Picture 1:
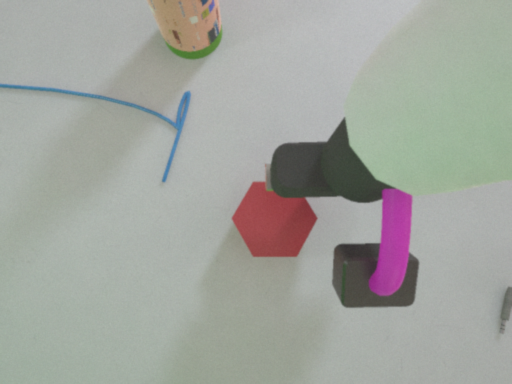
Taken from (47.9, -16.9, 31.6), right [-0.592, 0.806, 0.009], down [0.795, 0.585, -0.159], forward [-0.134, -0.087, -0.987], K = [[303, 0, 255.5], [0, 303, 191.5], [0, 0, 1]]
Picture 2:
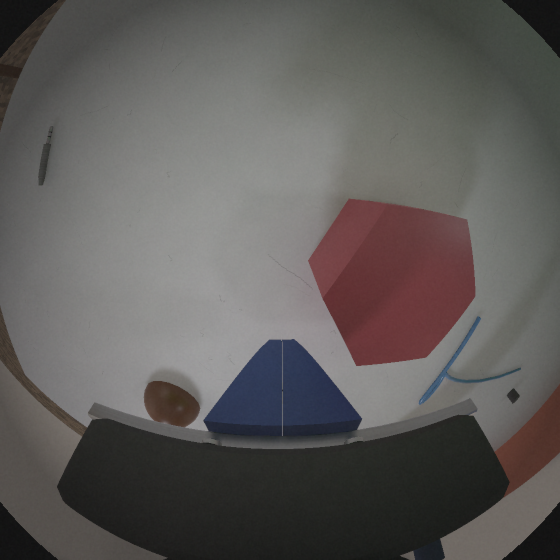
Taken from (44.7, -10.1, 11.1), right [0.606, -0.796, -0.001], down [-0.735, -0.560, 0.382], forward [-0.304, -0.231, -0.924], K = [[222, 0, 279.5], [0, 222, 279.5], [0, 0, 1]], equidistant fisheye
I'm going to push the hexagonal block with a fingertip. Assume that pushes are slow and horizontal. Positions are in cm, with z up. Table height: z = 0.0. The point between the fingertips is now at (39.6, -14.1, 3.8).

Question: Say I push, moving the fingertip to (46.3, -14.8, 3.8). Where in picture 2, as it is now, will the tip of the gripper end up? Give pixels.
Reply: (406, 244)

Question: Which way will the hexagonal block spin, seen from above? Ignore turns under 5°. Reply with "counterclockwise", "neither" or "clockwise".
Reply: clockwise

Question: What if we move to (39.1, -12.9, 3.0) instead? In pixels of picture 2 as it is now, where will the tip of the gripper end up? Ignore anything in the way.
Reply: (254, 337)

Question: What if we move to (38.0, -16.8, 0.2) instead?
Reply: (300, 349)

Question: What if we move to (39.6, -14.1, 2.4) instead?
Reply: (281, 334)

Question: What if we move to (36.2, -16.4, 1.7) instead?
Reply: (277, 380)
